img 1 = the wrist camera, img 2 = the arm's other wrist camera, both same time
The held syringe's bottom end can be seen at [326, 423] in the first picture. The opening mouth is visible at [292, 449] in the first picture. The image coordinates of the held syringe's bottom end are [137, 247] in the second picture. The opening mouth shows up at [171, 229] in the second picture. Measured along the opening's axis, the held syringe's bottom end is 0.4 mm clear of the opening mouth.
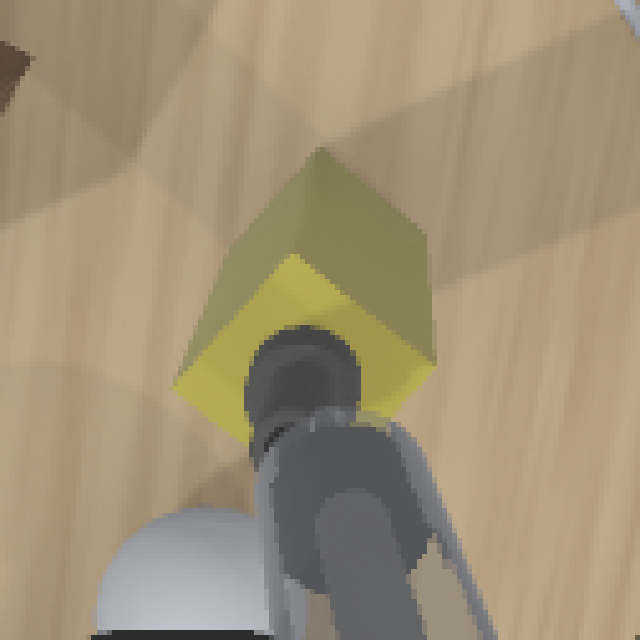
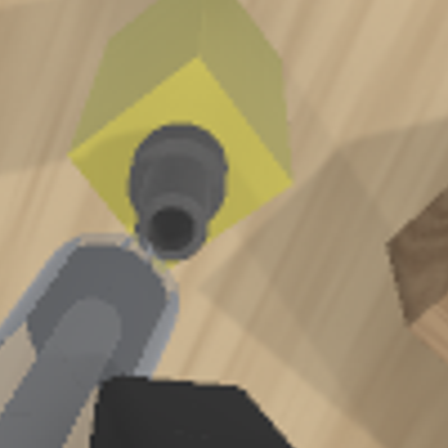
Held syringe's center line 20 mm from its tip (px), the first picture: [345, 497]
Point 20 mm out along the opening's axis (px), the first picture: [279, 527]
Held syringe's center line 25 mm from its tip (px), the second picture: [94, 322]
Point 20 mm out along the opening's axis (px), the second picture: [163, 292]
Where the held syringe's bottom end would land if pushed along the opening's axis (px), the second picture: [138, 246]
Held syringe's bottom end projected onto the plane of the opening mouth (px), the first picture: [326, 421]

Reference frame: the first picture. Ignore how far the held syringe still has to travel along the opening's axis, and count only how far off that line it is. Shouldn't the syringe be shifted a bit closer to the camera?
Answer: No

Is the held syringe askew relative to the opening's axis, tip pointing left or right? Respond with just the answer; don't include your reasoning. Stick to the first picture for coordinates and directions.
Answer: Left

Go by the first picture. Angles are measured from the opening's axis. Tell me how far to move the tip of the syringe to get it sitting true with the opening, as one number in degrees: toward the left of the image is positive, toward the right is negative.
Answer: -7°

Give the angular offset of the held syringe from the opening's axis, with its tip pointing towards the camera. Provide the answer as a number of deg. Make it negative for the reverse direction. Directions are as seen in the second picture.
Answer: -1
